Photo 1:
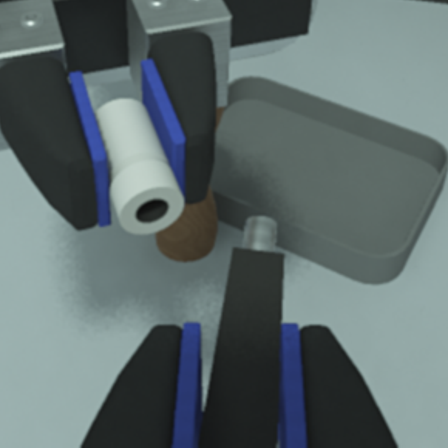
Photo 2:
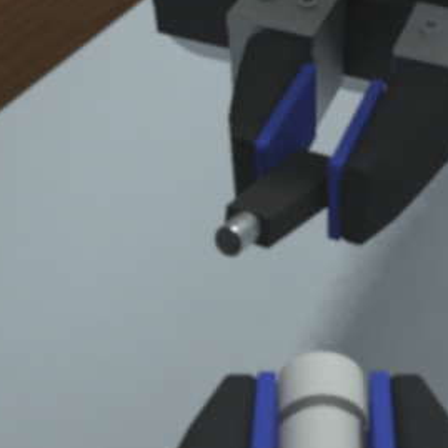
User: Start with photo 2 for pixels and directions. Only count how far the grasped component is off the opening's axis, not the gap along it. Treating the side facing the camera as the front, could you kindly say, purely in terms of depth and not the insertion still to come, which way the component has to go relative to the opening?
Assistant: Toward the back
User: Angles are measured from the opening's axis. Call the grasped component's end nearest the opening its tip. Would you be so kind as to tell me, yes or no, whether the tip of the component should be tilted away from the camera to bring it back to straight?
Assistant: Yes
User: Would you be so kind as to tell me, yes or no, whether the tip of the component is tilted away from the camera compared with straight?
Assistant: No
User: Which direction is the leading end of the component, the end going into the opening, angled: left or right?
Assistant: left
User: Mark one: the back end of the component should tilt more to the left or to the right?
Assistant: left
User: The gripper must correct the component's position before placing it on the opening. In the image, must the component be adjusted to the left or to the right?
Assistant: To the right
